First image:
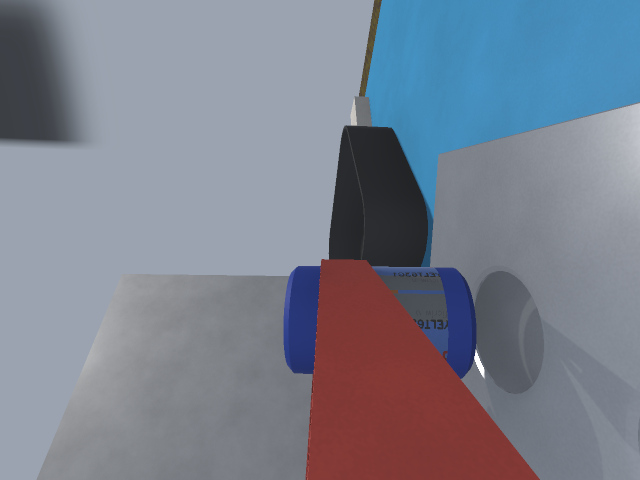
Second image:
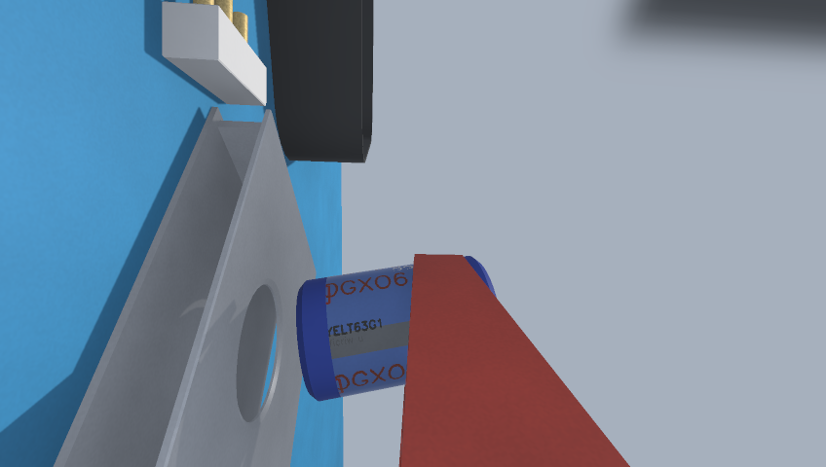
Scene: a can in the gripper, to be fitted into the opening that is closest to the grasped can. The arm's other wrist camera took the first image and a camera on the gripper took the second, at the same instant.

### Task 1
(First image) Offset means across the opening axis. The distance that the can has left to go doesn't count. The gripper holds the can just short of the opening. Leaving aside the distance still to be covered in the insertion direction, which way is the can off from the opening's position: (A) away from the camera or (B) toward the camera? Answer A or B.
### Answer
A
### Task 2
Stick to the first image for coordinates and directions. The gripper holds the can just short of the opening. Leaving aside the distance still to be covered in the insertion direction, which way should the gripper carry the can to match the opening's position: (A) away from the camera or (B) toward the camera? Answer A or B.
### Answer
B
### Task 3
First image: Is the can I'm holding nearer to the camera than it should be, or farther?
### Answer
It's farther than it should be.
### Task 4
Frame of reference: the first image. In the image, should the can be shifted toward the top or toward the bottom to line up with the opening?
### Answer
Toward the bottom
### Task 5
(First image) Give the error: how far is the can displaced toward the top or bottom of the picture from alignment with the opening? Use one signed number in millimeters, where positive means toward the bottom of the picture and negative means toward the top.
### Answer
-2.7 mm
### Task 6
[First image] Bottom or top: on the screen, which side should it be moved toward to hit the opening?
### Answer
bottom
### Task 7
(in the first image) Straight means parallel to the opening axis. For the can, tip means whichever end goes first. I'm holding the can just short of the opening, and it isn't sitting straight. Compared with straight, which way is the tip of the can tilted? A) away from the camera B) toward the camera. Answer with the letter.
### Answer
B
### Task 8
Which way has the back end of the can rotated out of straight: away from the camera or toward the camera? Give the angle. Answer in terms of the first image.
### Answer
Away from the camera, 9.7°
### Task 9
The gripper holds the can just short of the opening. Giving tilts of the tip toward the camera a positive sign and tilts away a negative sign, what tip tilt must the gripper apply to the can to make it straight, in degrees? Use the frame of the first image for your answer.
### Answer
-9.7°
